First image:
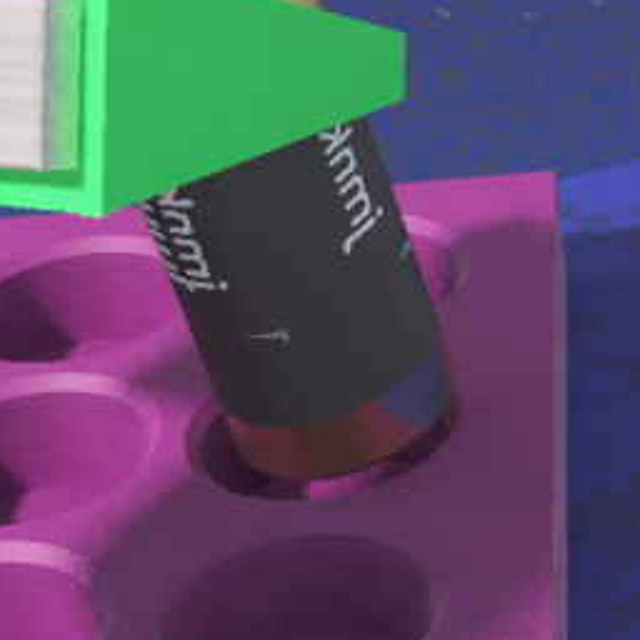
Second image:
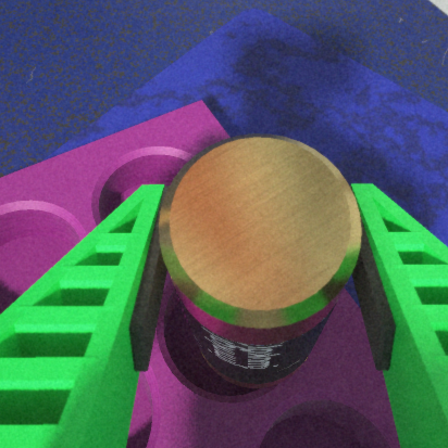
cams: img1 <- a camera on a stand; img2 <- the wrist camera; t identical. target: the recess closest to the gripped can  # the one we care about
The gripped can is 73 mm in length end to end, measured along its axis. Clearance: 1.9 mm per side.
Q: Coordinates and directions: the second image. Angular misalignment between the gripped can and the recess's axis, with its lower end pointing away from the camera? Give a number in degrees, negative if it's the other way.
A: +9
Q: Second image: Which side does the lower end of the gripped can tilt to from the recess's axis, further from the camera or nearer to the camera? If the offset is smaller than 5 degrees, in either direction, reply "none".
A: further
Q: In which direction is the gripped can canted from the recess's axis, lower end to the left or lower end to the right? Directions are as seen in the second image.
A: right
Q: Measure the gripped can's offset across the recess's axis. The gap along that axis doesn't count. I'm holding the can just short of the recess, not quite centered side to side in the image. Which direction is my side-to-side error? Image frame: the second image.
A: Rightward.
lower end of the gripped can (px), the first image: (351, 417)
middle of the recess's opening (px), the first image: (323, 420)
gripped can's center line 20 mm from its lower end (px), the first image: (308, 303)
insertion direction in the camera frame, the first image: [0.08, 0.92, 0.39]
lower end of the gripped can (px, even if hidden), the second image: (255, 320)
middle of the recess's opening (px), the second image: (230, 318)
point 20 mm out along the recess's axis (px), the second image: (239, 289)
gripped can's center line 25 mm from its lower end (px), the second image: (256, 295)
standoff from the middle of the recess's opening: 2.8 mm
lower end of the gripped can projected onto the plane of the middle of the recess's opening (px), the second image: (253, 323)
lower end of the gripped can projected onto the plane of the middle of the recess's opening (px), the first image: (353, 434)
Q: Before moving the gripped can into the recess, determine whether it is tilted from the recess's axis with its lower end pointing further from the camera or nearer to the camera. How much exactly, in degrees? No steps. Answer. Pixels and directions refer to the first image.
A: 0 degrees
